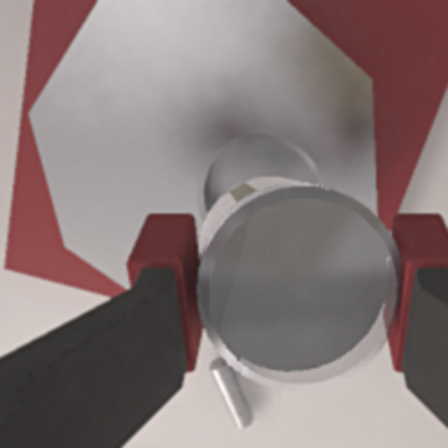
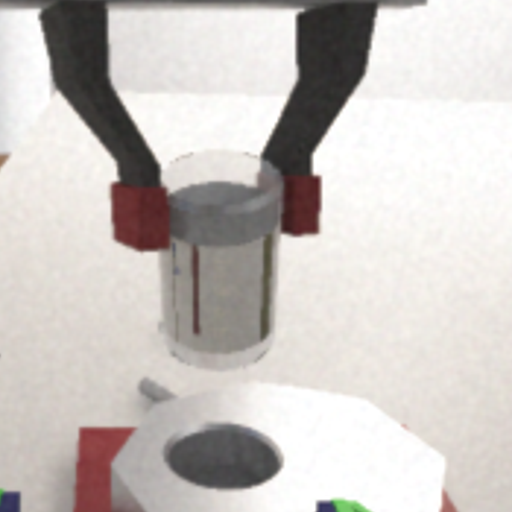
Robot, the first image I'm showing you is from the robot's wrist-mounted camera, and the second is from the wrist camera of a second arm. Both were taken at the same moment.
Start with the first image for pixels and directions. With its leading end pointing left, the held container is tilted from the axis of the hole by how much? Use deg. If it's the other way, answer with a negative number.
6
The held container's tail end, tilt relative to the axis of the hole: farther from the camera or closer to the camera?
closer
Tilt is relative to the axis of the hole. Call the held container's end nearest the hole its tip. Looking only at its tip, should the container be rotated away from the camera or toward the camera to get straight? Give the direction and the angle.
Toward the camera, 13°
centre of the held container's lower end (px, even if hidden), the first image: (269, 245)
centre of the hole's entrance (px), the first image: (260, 199)
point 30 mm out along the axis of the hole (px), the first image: (255, 226)
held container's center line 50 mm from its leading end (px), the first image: (296, 283)
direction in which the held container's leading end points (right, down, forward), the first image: [-0.14, -0.22, 0.97]
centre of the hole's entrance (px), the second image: (223, 454)
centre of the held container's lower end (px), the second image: (218, 338)
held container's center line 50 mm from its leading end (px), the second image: (218, 206)
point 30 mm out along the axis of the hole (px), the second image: (228, 380)
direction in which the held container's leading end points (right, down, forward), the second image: [0.03, 0.75, 0.66]
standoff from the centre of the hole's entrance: 0.0467 m
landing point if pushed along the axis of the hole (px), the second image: (211, 456)
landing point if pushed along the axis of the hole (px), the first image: (274, 198)
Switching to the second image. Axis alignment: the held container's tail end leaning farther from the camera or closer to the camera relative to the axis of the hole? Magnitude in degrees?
closer, 14°
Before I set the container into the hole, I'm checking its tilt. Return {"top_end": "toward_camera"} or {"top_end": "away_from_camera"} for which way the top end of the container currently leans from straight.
{"top_end": "toward_camera"}
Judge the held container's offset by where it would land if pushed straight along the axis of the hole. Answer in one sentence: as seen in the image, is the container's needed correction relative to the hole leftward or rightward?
Its needed correction is rightward.
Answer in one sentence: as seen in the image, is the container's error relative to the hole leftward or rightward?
Its error is leftward.
